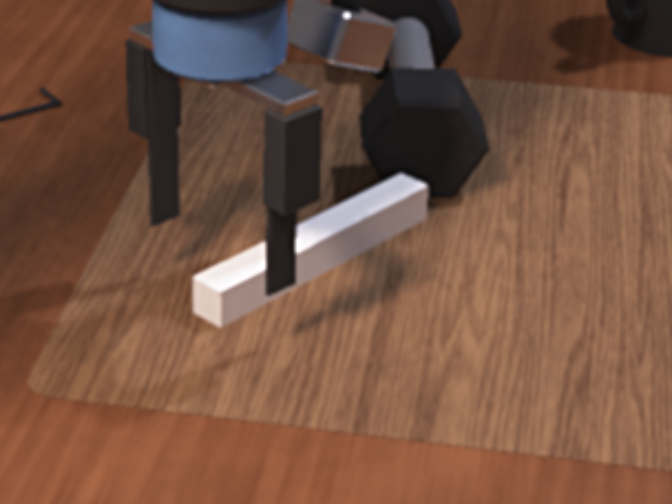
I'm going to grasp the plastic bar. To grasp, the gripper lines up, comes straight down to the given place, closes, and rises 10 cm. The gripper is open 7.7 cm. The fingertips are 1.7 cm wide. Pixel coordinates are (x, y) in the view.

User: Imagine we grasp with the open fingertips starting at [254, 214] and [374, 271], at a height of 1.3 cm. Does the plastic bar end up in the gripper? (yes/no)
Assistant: yes
